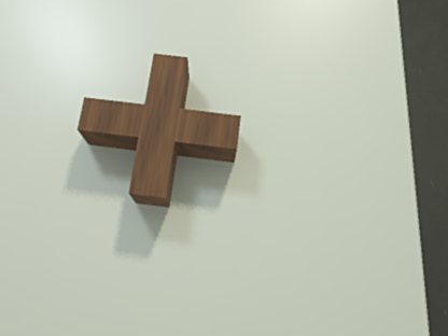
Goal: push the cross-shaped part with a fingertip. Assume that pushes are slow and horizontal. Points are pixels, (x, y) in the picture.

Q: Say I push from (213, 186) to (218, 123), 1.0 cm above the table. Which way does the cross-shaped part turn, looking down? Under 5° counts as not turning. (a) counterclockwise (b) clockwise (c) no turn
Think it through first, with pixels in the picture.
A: In the picture, it goes mostly up.
The center of mass is at (161, 130).
The push's line passes right of the center of mass.
Pushing up, right of the center of mass, turns it counterclockwise.
Answer: a
